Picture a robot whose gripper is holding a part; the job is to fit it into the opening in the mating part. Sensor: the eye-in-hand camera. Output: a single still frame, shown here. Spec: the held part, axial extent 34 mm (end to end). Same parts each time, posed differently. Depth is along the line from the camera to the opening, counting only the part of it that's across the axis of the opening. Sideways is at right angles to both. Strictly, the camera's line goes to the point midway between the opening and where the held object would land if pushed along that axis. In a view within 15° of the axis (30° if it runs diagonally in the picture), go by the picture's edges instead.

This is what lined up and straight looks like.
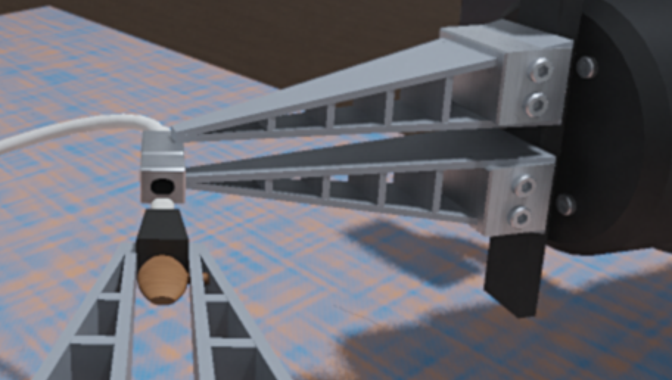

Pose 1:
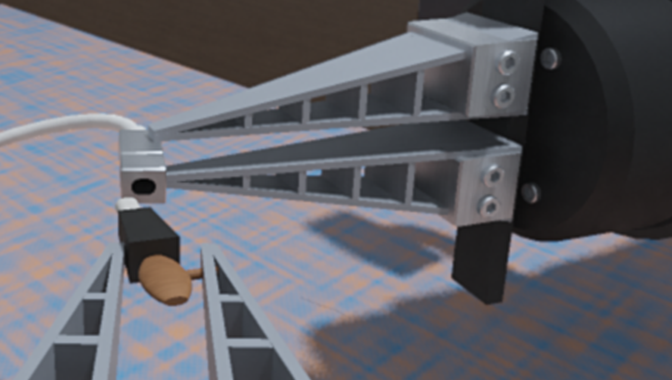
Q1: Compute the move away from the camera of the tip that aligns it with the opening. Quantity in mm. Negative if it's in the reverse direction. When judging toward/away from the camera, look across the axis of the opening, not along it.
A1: 0
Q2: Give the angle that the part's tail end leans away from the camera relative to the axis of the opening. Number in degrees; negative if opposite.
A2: 2

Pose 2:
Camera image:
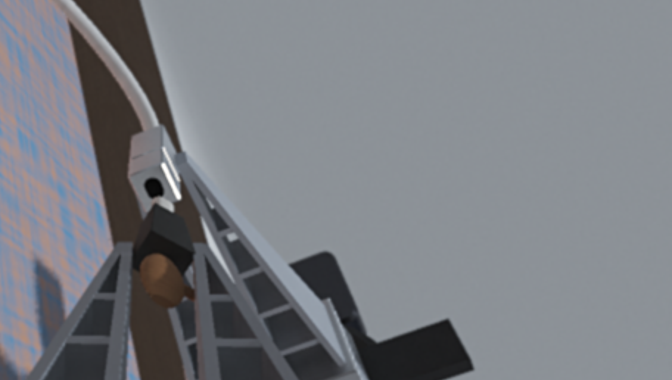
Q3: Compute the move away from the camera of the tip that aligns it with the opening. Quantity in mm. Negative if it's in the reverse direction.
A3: 1
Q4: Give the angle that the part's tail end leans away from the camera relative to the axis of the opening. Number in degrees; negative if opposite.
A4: 0

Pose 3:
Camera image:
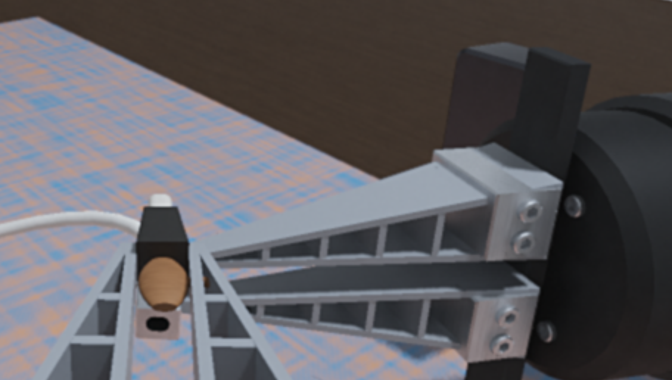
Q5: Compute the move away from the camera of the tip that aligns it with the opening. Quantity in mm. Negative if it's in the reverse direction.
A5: 29
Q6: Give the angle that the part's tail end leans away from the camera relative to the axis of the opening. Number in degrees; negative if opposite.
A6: 2

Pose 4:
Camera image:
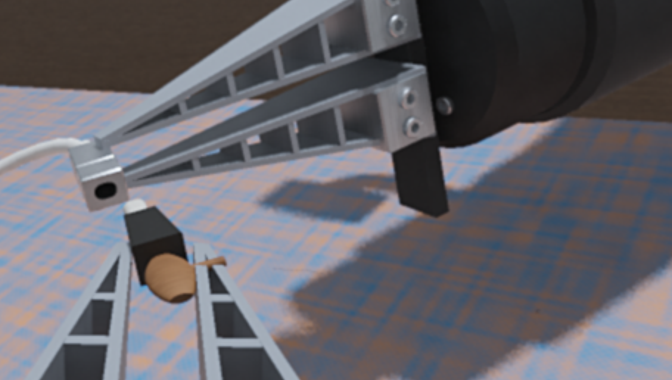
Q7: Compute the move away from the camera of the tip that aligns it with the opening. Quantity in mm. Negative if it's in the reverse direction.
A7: 1
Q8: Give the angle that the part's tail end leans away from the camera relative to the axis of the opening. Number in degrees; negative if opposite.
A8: 3

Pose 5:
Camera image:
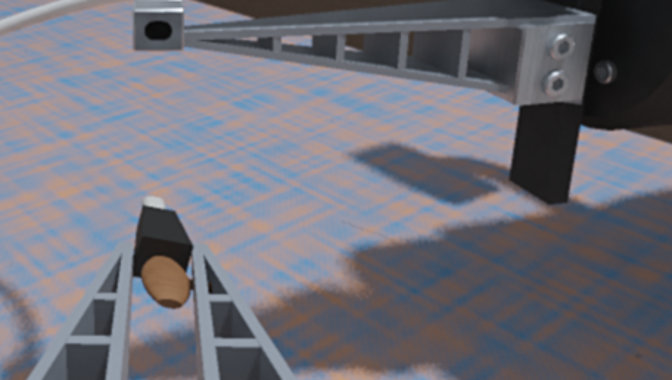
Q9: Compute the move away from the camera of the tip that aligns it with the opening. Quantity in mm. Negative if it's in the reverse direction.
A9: -34
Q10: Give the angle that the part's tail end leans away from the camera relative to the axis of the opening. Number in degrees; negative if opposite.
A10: 0

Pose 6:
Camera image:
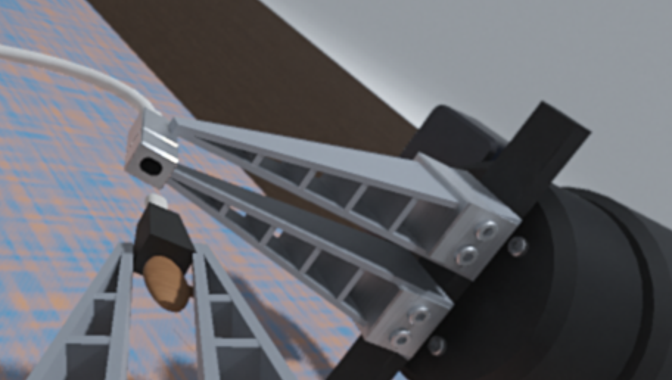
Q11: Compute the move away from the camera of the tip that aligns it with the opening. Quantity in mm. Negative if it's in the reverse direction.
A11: -1
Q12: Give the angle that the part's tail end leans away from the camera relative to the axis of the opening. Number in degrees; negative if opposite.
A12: 3

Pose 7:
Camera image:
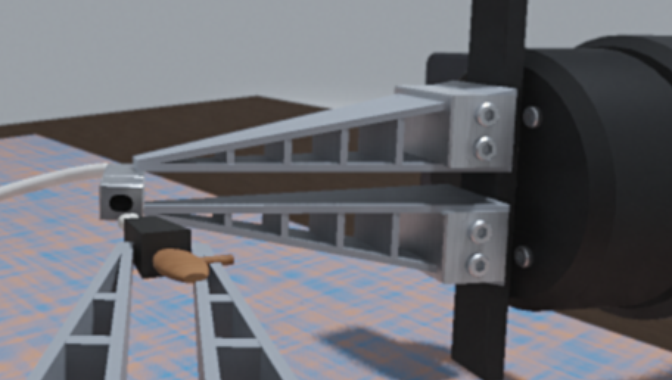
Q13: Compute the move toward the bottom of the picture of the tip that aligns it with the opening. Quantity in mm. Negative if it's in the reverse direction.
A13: -1
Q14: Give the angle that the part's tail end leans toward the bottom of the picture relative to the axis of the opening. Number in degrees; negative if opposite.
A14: 1
